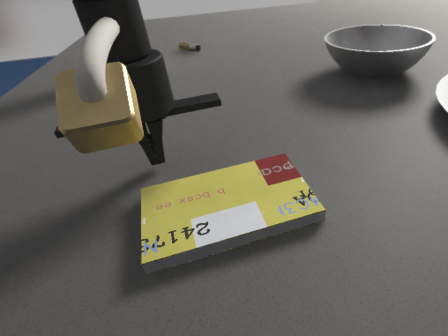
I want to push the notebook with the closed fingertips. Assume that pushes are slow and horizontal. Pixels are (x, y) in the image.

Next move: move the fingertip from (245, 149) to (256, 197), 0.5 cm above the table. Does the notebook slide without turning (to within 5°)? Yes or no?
No

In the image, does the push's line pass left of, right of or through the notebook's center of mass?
Right of it

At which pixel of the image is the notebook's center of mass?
(227, 203)

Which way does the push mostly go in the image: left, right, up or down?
down
